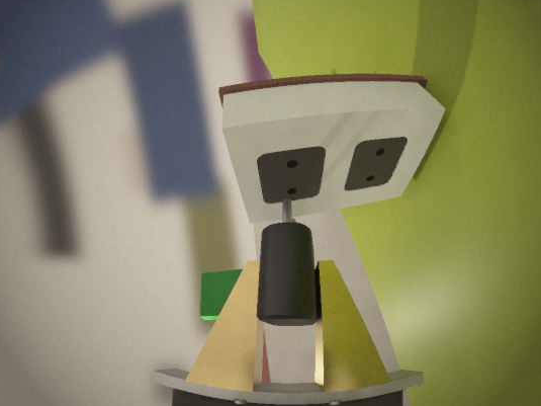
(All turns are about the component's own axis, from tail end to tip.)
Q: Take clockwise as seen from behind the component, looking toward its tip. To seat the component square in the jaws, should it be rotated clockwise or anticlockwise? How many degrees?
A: Clockwise, 8°
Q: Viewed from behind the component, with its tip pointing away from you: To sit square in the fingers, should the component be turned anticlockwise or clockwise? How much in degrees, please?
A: Clockwise, 8°
